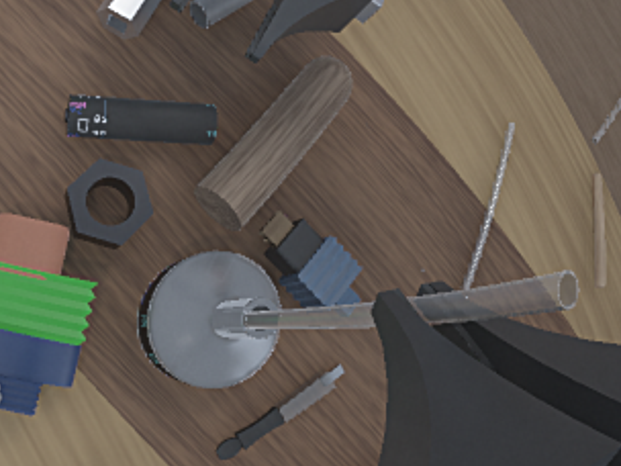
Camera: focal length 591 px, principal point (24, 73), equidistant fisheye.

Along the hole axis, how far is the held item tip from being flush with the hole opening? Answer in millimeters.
17.8 mm
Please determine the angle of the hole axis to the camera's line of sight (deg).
22
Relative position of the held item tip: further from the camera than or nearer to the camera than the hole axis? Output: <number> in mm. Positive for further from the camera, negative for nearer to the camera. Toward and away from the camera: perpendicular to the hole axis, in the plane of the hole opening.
-10.5
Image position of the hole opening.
(260, 318)
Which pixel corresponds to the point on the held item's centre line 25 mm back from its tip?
(289, 319)
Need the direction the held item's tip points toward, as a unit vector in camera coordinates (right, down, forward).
[-0.03, 0.39, 0.92]
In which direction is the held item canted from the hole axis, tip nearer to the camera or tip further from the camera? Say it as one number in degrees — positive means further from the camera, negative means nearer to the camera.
-1
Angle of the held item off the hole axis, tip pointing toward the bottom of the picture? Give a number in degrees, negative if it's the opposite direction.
0
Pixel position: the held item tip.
(250, 320)
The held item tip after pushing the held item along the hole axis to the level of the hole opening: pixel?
(230, 320)
